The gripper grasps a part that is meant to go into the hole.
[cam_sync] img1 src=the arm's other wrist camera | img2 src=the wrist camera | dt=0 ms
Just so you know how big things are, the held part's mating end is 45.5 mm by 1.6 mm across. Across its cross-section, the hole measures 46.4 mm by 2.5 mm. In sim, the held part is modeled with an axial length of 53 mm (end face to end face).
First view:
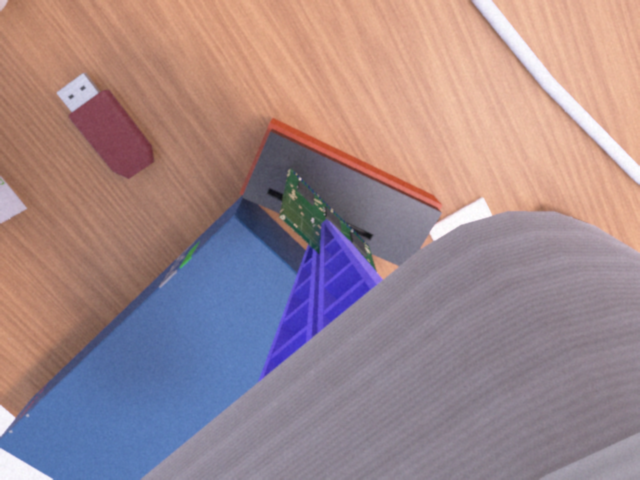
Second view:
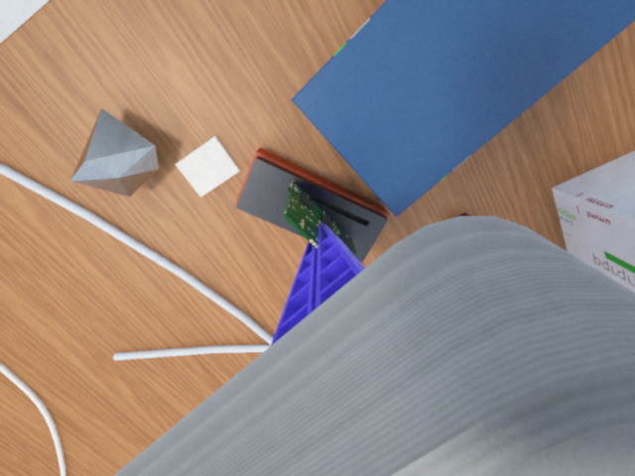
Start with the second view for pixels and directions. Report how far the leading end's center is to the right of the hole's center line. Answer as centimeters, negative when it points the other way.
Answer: -0.40
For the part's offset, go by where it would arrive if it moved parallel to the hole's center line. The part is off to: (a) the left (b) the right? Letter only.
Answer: a
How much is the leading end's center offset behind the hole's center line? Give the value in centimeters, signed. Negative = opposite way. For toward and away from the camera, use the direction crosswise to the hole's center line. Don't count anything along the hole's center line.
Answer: 0.23
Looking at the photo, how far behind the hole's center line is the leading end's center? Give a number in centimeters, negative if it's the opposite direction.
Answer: 0.23
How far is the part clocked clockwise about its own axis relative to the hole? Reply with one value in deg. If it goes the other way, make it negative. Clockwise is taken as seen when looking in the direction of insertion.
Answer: 20
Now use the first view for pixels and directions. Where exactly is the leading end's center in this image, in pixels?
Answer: [330, 209]
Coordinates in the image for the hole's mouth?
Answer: [321, 214]
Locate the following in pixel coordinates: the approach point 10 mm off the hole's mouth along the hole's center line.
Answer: [321, 223]
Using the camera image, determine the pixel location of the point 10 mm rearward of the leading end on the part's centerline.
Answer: [331, 217]
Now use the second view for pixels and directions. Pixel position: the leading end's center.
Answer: [322, 212]
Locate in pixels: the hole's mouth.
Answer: [329, 206]
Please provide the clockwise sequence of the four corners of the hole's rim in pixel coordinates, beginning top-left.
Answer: [290, 185], [369, 222], [366, 226], [288, 190]
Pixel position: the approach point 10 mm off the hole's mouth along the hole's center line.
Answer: [330, 212]
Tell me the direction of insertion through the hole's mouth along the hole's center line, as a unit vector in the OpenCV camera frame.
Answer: [-0.02, -0.39, 0.92]
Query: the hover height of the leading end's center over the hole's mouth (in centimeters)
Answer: 0.12 cm
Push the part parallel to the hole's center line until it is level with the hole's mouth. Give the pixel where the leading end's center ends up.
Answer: [322, 211]
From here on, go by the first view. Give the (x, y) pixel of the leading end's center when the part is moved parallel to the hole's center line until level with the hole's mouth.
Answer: [329, 208]
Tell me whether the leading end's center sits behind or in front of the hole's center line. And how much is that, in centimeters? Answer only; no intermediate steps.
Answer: In front, 0.25 cm
